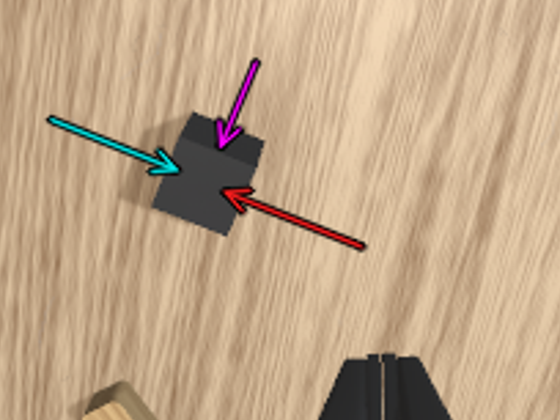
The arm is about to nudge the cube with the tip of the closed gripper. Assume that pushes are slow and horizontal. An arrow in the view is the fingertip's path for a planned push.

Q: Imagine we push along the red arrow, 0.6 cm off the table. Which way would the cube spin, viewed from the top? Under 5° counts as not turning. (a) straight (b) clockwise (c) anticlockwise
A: b
